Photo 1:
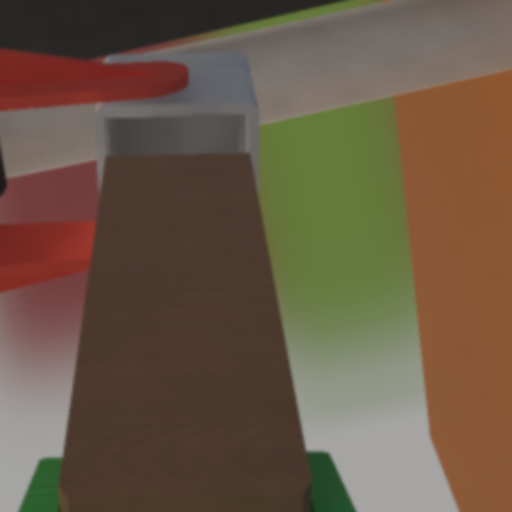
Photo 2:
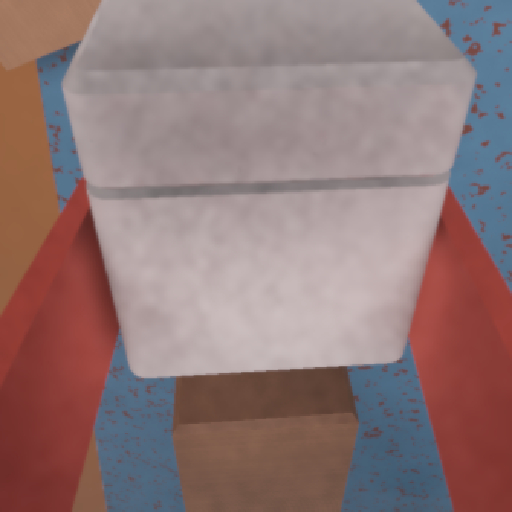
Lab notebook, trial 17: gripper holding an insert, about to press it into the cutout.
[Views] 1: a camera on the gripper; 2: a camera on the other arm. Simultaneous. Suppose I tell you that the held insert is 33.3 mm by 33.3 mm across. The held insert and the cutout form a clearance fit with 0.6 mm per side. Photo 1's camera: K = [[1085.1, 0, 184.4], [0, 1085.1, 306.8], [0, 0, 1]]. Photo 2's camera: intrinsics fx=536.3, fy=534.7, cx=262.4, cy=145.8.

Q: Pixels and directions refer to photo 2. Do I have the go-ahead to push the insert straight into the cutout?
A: Yes. It's lined up and straight, so guide it straight in.
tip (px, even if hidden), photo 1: [179, 218]
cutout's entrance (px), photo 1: [178, 182]
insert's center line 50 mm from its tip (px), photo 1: [181, 321]
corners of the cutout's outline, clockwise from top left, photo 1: [107, 119], [245, 116], [244, 241], [114, 244]
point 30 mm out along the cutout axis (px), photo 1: [179, 230]
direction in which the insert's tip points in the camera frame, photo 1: [-0.01, -0.48, 0.88]
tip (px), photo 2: [260, 342]
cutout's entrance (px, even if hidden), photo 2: [260, 263]
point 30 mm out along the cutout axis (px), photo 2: [260, 362]
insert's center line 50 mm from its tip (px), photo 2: [259, 461]
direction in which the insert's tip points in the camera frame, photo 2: [0.00, -0.82, -0.58]
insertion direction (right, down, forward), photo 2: [0.00, -0.82, -0.58]
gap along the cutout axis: 2.3 cm
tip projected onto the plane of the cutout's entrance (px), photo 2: [260, 263]
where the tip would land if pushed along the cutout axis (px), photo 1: [178, 182]
